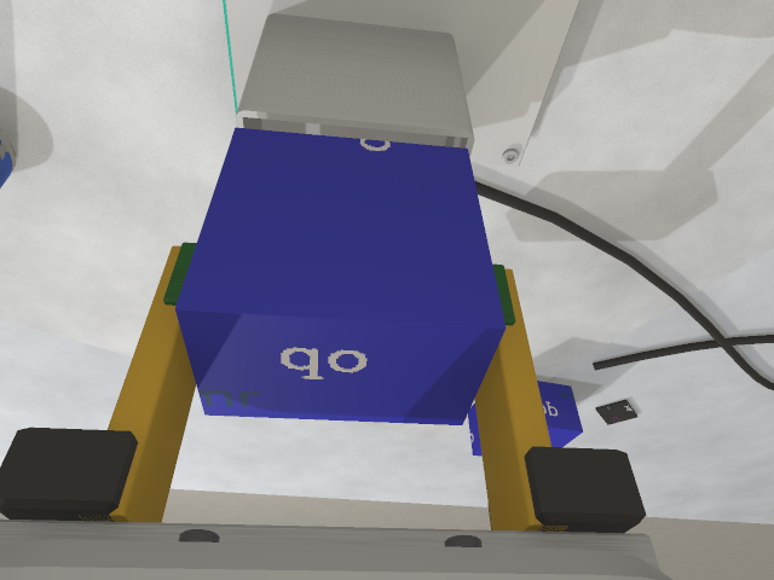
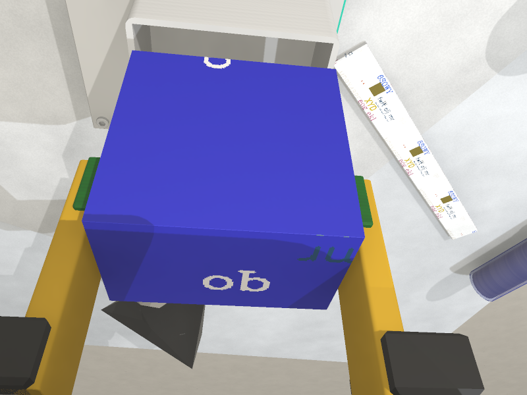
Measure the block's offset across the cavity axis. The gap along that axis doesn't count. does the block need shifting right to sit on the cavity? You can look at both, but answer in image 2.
no

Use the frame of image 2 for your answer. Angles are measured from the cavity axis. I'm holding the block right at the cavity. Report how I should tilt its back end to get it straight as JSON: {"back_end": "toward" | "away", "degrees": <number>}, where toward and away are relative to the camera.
{"back_end": "toward", "degrees": 2}

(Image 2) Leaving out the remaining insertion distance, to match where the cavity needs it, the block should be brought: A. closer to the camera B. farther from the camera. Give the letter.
A

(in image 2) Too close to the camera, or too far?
Too far.
